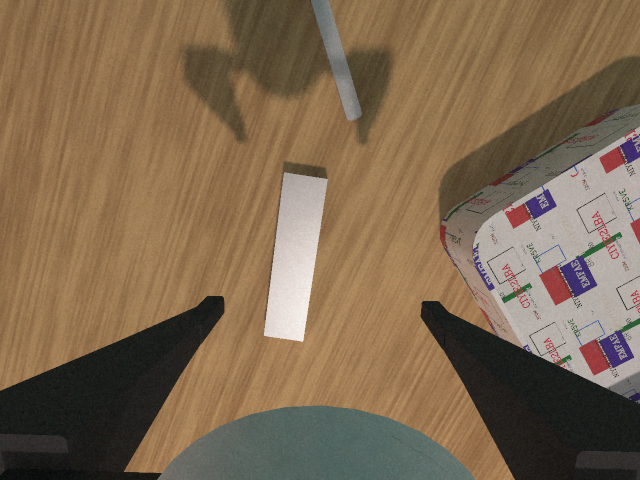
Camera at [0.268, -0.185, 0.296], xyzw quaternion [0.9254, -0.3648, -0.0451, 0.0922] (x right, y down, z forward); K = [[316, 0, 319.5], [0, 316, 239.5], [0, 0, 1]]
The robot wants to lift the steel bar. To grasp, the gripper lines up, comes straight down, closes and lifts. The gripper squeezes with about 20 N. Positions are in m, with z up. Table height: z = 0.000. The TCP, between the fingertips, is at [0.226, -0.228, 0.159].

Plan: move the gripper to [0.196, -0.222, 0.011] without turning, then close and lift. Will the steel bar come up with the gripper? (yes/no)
yes

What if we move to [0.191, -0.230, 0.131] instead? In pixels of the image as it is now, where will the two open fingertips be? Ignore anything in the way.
[200, 326] and [360, 330]

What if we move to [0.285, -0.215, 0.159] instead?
[296, 197] and [508, 201]

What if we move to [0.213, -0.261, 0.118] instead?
[270, 329] and [419, 332]

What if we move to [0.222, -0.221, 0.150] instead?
[213, 292] and [399, 297]
